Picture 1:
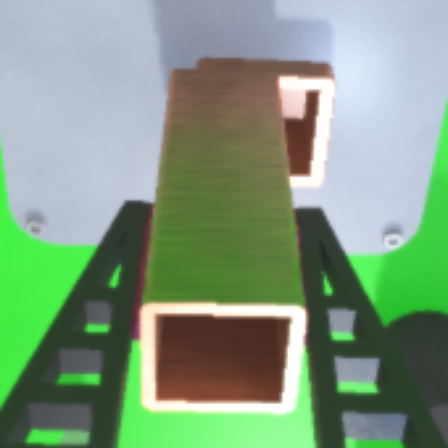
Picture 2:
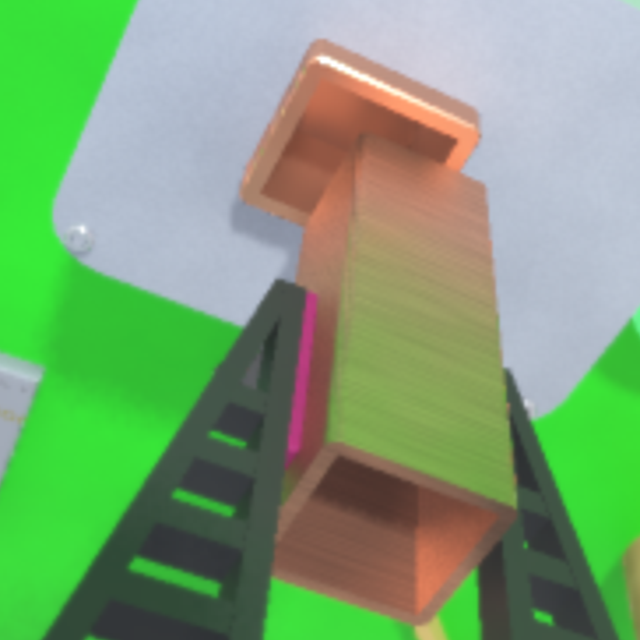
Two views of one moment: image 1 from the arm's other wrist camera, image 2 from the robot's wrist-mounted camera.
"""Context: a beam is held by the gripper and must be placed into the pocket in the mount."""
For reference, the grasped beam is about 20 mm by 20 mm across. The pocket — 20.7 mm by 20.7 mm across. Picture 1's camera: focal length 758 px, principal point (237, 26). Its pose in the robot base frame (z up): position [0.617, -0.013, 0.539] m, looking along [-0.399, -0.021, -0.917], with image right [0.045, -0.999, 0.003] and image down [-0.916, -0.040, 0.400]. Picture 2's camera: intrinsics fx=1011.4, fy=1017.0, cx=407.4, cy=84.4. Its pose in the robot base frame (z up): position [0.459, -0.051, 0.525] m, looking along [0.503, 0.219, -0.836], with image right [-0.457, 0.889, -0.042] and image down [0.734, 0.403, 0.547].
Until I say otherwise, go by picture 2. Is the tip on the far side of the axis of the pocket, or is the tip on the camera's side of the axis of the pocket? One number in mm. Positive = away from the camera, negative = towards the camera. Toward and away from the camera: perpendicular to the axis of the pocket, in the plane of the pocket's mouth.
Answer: 6.8

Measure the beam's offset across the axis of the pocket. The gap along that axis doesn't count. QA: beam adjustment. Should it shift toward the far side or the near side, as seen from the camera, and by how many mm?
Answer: Near side, 6.8 mm

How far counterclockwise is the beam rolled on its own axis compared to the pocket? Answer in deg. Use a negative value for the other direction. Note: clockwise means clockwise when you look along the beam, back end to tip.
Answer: 0

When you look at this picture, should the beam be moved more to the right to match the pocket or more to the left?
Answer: left

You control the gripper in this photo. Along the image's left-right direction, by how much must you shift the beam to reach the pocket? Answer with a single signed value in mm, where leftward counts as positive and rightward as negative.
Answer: +5.3 mm

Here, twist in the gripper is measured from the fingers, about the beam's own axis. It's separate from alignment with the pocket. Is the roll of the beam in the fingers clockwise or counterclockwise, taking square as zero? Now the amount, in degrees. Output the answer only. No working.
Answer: 0°

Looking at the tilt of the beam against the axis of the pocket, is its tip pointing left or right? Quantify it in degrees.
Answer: right, 1°

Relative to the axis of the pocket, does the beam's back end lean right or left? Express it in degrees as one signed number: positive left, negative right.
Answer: 1
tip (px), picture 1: (222, 114)
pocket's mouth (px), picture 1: (262, 133)
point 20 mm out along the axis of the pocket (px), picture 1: (265, 204)
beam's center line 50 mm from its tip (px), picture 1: (221, 338)
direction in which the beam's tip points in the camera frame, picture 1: [-0.01, -0.48, 0.88]
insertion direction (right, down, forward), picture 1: [0.00, -0.48, 0.88]
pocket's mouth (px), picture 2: (358, 167)
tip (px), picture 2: (393, 210)
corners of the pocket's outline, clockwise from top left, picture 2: (321, 78), (459, 139), (391, 248), (259, 194)
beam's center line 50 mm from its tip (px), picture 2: (380, 510)
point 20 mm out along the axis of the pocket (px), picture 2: (350, 258)
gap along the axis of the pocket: 0.3 mm
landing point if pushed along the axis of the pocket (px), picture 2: (393, 209)
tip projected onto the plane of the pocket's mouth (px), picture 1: (222, 114)

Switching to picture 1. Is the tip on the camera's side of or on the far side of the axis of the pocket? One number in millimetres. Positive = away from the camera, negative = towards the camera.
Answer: -4.5

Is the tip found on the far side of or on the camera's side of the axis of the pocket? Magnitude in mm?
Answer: camera's side, 4.5 mm

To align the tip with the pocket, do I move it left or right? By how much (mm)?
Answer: right, 7.4 mm
